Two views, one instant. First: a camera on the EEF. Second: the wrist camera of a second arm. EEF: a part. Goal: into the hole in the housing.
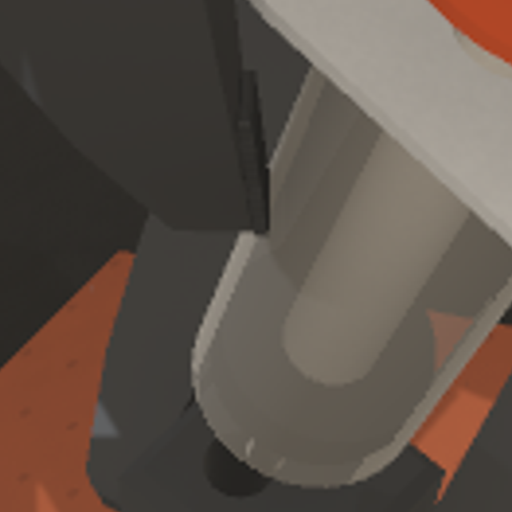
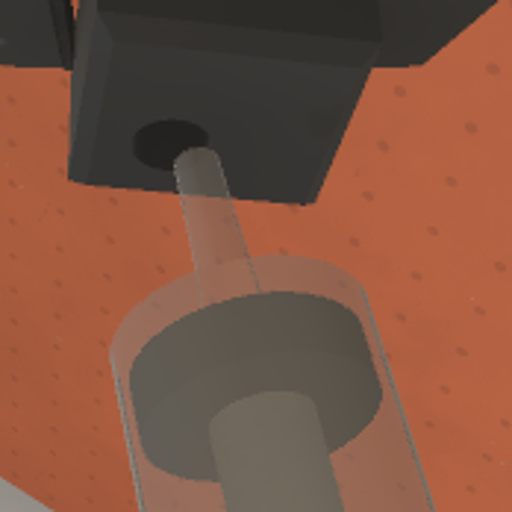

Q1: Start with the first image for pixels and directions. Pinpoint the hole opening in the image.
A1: (239, 464)
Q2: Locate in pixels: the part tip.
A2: (265, 454)
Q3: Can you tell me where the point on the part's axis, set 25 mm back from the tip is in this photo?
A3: (318, 360)
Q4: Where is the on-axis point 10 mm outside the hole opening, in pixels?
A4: (242, 425)
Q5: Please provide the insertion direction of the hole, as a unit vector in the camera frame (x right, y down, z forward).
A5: [-0.12, 0.39, 0.91]
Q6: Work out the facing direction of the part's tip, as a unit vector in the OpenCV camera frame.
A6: [-0.29, 0.34, 0.90]
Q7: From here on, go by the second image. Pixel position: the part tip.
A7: (196, 162)
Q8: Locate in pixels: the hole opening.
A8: (171, 145)
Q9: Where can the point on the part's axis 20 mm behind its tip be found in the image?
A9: (238, 328)
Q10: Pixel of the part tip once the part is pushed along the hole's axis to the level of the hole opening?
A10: (195, 137)
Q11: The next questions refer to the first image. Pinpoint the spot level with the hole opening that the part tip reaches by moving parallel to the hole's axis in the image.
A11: (263, 466)
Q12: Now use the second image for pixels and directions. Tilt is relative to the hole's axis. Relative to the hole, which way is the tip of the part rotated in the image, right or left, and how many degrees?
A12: Left, 10 degrees
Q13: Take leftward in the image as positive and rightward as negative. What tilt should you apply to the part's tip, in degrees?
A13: -10°
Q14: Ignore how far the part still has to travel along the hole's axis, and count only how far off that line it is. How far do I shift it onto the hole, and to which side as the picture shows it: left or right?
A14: 2.4 mm to the left
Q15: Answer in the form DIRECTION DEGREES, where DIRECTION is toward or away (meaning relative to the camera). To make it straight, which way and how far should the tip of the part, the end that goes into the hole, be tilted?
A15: toward 3
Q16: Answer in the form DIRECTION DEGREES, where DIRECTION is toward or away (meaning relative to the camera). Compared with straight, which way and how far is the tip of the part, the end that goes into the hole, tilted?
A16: away 3
